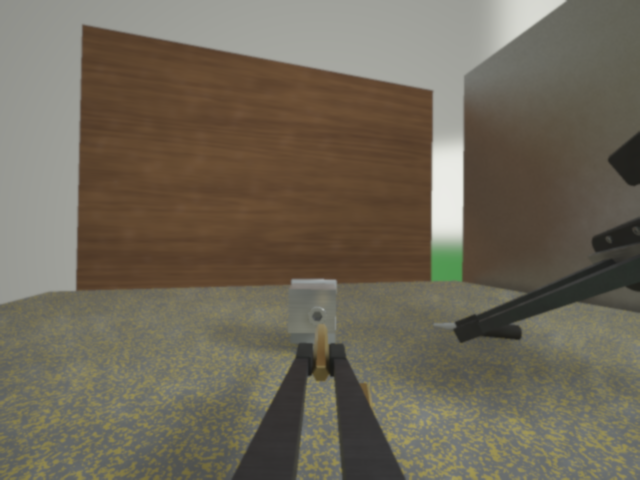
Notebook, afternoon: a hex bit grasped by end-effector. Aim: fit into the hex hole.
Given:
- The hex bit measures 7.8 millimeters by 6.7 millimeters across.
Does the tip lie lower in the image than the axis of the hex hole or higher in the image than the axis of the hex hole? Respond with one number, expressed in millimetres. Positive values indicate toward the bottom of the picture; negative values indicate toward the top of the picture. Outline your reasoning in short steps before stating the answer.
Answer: Tip at (321, 328), hex hole at (317, 316)
Gap along the axis ≈ 34.3 mm
Pushed straight in, it lands at (321, 315)
Its miss has a component of 0.7 px toward the top of the picture
Scale that way ≈ 1.29 px/mm
Offset = 0.7 / 1.29 = 0.5 mm
Final answer: -0.5
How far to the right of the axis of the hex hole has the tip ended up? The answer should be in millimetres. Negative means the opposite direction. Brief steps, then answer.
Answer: Tip at (321, 328), hex hole at (317, 316)
Gap along the axis ≈ 34.3 mm
Pushed straight in, it lands at (321, 315)
Its miss has a component of 4.5 px right
Scale that way ≈ 1.29 px/mm
Offset = 4.5 / 1.29 = 3.5 mm
Final answer: 3.5
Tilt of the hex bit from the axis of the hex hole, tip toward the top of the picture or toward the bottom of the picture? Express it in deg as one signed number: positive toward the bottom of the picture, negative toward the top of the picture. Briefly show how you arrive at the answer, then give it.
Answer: Tip at (321, 328)
50 mm back along its center line: (321, 359)
If it were straight, that would be at (320, 359)
The difference has a component of 0.0 px toward the bottom of the picture
At about 2.08 px/mm, that's 0.0 / 2.08 = 0.0 mm
Its tail end leans asin(0.0 / 50) = 0° that way
Final answer: 0
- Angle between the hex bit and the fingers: 0°
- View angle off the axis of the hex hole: 14°
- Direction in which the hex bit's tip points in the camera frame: [0.01, 0.01, 1.00]
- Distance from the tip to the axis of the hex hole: 3.6 mm
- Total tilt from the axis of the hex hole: 0°
